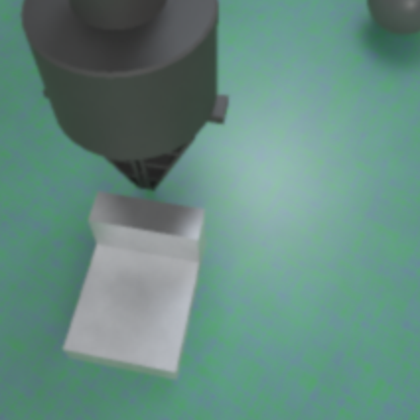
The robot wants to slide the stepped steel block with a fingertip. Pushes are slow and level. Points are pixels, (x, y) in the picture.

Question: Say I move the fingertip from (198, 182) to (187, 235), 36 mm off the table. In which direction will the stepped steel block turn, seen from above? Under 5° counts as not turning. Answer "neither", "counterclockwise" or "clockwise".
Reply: clockwise
